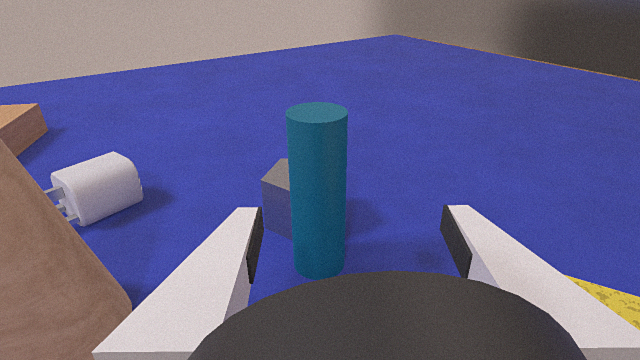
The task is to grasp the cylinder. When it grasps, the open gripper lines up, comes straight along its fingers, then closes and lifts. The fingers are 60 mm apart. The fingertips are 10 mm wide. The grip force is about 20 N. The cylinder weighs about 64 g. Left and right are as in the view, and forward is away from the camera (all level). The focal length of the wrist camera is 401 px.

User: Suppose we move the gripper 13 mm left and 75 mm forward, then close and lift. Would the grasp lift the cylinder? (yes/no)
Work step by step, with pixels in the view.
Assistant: Open fingertips: (255, 134) and (375, 133)
Their height above the table: 85 mm
Way in: clear.
The fingers overlap it by 12 mm from their tips.
Width at the pads: 29 mm
Once gripped, the pads press on it about 10° from head-on.
Weight: about 64 g
Center of mass: (318, 195)
The pads can hold that.
Answer: yes

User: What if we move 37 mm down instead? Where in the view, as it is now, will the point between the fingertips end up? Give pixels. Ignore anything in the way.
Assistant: (349, 298)

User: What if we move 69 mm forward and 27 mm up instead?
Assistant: (343, 81)

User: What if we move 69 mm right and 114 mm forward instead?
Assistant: (455, 105)

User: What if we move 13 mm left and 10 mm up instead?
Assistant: (312, 191)
